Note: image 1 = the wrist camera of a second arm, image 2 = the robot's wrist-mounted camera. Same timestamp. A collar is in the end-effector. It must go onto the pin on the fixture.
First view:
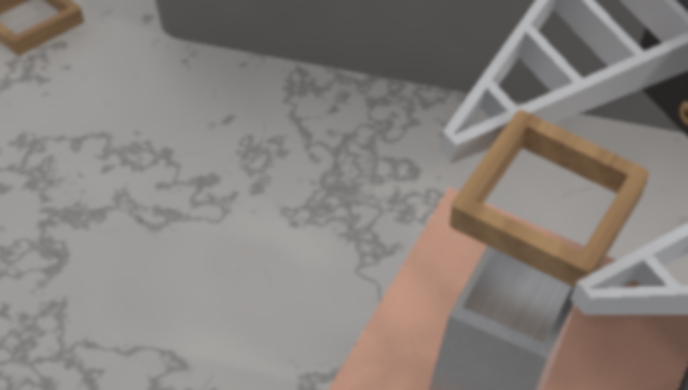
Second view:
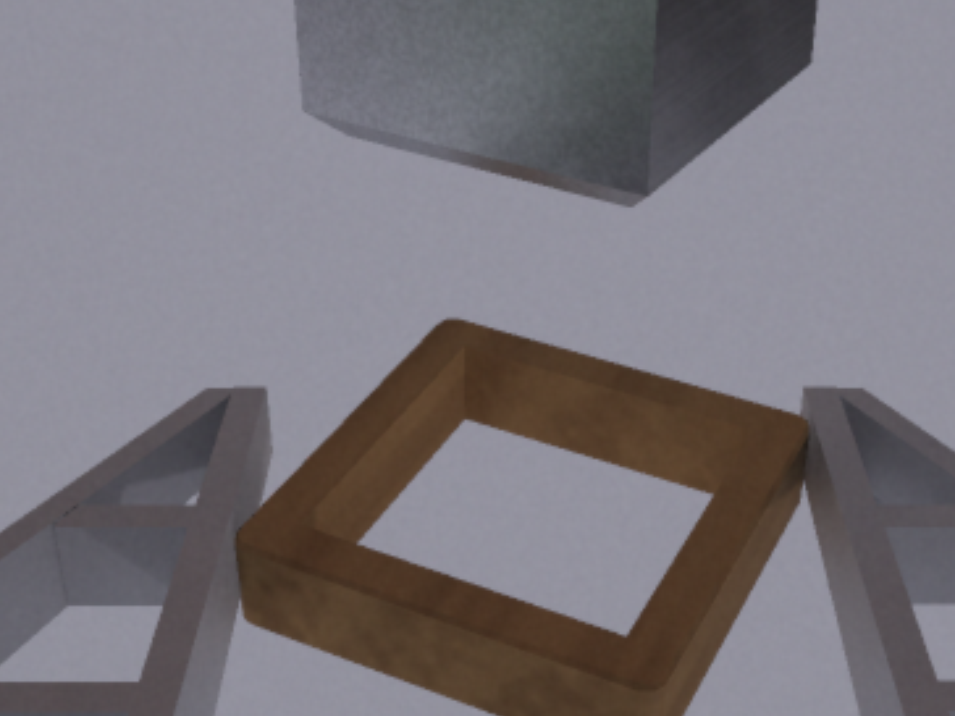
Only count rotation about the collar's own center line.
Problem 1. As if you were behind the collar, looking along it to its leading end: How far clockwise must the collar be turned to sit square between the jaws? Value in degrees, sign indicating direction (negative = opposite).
26
